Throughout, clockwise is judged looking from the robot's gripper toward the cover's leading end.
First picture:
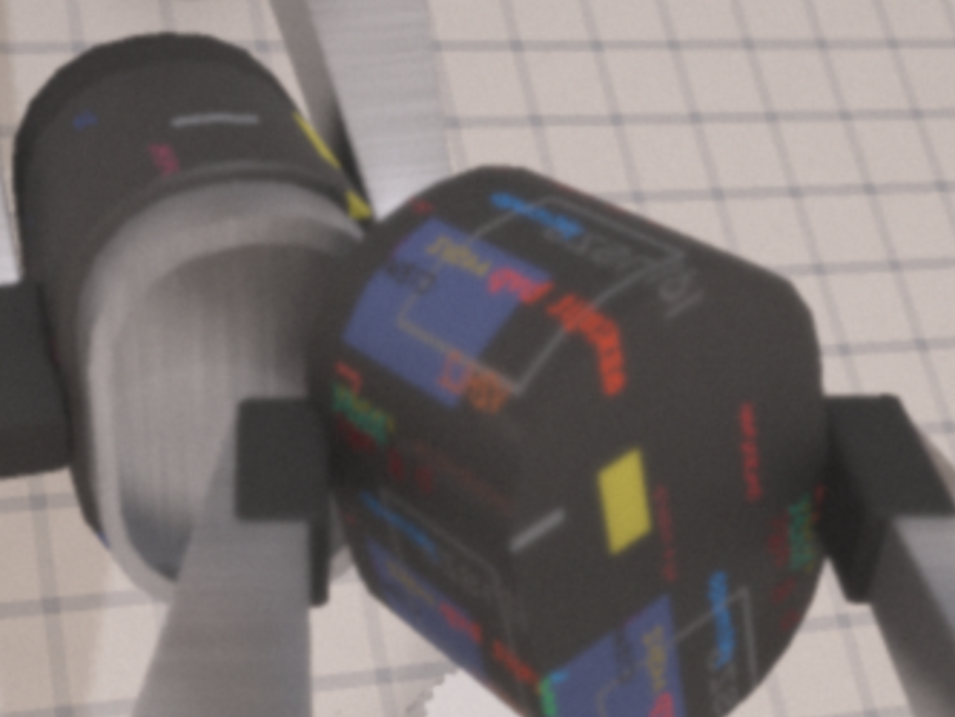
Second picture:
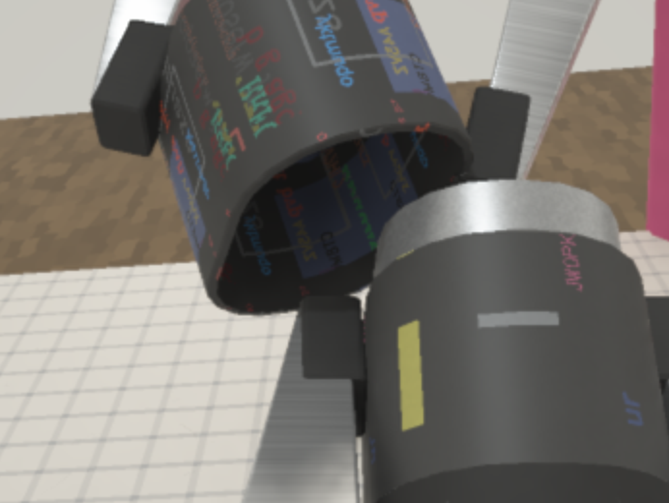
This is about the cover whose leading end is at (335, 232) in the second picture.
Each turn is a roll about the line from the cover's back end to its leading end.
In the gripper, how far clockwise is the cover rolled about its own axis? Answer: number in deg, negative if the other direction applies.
-16
